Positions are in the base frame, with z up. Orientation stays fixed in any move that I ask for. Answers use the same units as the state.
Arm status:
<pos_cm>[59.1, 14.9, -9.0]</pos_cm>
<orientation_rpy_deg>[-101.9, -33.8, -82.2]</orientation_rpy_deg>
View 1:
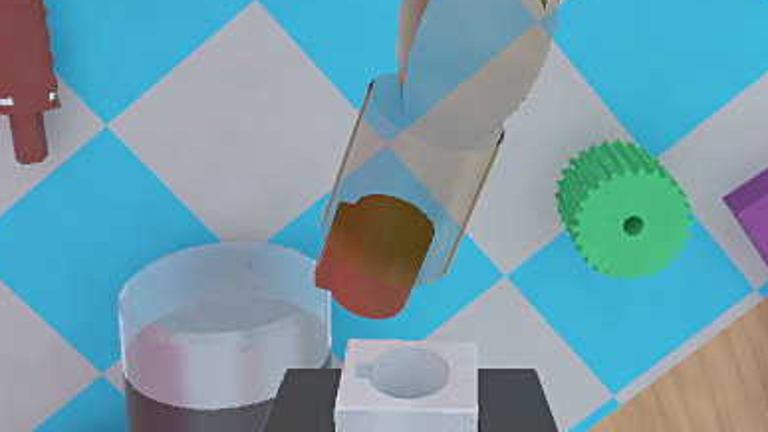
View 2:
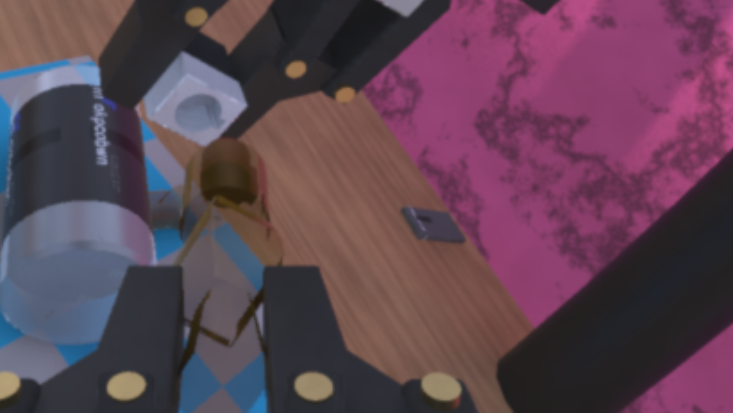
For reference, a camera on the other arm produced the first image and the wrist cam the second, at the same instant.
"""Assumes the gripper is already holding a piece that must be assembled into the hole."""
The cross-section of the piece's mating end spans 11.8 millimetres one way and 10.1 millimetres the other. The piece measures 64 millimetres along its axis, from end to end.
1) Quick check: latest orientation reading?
[-101.9, -33.8, -82.2]
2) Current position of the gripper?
[59.1, 14.9, -9.0]
